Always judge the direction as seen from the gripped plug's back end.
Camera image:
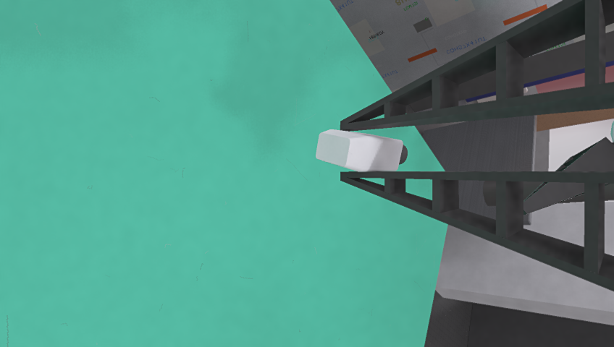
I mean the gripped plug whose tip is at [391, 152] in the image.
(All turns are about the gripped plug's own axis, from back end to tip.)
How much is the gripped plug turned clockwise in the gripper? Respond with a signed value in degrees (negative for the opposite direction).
14
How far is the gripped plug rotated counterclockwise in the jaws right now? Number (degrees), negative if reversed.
-14
